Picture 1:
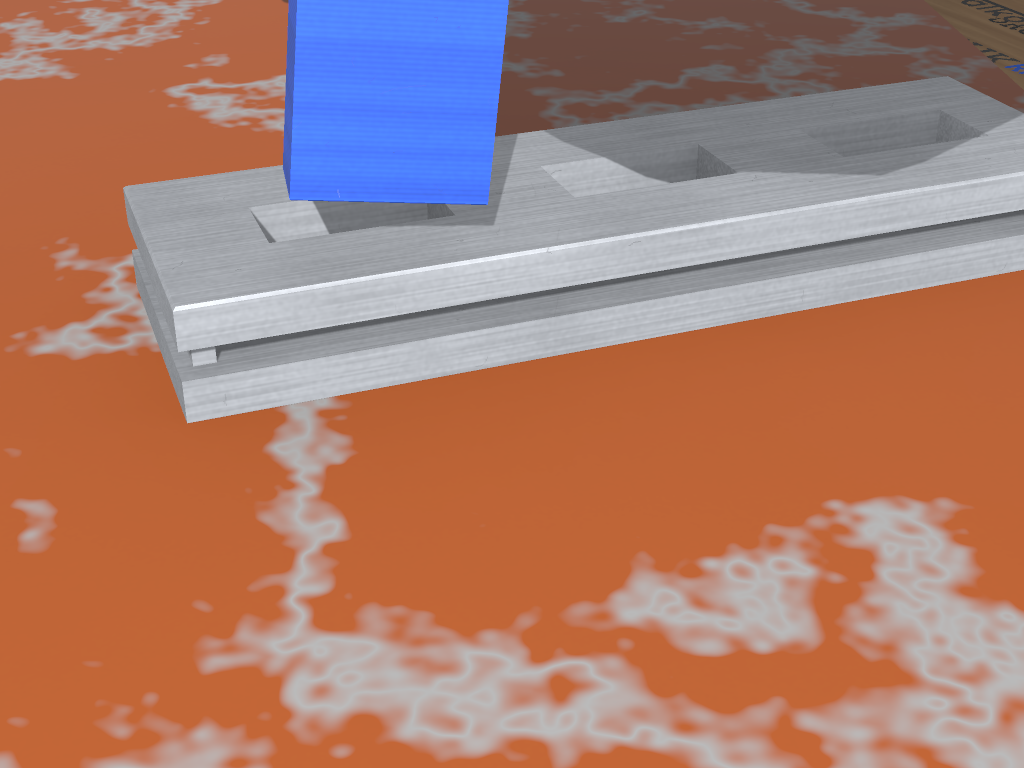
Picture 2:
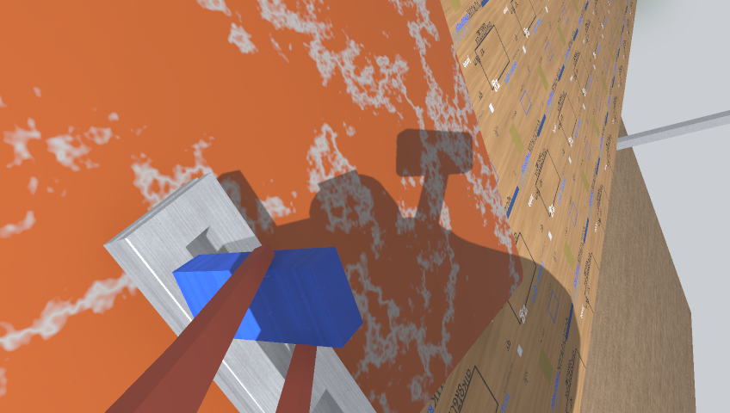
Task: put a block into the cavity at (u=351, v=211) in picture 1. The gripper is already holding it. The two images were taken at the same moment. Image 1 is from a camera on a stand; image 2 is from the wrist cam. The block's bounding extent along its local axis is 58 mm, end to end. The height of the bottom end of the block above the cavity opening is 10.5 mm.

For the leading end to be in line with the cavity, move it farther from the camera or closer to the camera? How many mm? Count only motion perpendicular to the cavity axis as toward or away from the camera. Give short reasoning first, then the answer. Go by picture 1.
Picture 1: leading end at [384, 186], cavity at [351, 211]
Picture 2: leading end at [200, 295], cavity at [218, 263]
Let g be the gap along the axis, d the offset away from picture 1's camera, and s the offset to the right in picture 1
s ≈ 4.4 mm
In picture 1 it looks 2.8 mm out along the axis: 0.92 g + 0.38 d = 2.8
In picture 2 it looks -7.2 mm out along the axis: 0.57 g + 0.79 d + 0.21 s = -7.2
Solving: g = 10.4 mm, d = -17.8 mm
Final answer: 17.8 mm farther
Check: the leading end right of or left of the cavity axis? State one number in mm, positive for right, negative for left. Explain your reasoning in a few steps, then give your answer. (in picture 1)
Leading end at [384, 186], cavity at [351, 211]
Gap along the axis ≈ 10.5 mm
Pushed straight in, it lands at [387, 264]
Its miss has a component of 33.5 px right
Scale that way ≈ 7.61 px/mm
Offset = 33.5 / 7.61 = 4.4 mm
Final answer: 4.4
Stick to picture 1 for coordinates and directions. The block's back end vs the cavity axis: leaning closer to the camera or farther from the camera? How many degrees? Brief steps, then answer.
If it were straight, the block would be seen about 68° from end-on
It's seen about 70° from end-on
Its back end leans 70 - 68 = 2° farther from the camera, so its leading end points closer to the camera
Final answer: 2° farther
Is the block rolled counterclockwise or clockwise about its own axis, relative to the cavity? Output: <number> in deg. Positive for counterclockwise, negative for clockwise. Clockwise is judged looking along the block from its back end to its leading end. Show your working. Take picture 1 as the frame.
Across its leading end, its midline runs from [286, 184] to [479, 189]
Matched to the cavity, that would run from [288, 189] to [475, 184]
So it's rolled about 9° clockwise
Final answer: -9
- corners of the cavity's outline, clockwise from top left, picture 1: [248, 207], [426, 182], [455, 215], [269, 243]
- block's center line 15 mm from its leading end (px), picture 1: [392, 67]
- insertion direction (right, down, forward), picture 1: [0.00, 0.87, 0.49]
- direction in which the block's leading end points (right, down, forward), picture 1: [-0.10, 0.89, 0.45]
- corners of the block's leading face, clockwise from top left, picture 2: [171, 272], [198, 254], [226, 315], [202, 335]
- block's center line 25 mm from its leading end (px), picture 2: [252, 295]
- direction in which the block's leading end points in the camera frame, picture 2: [-0.82, 0.10, 0.57]
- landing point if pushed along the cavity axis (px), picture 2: [182, 297]
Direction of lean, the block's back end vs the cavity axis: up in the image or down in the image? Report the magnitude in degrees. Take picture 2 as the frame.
6° down
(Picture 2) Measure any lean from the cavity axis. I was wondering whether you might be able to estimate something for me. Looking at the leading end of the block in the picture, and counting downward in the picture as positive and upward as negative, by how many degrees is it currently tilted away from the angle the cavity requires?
-6°
